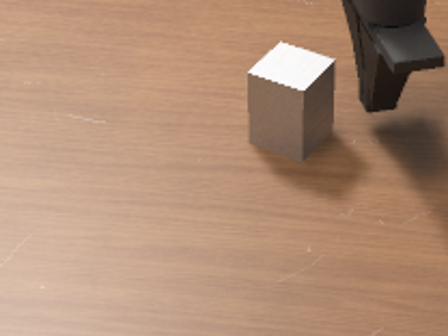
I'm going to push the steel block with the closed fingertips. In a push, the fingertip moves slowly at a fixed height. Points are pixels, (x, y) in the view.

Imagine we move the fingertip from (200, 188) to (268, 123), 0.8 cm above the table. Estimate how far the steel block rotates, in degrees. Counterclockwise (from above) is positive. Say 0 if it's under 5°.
-44
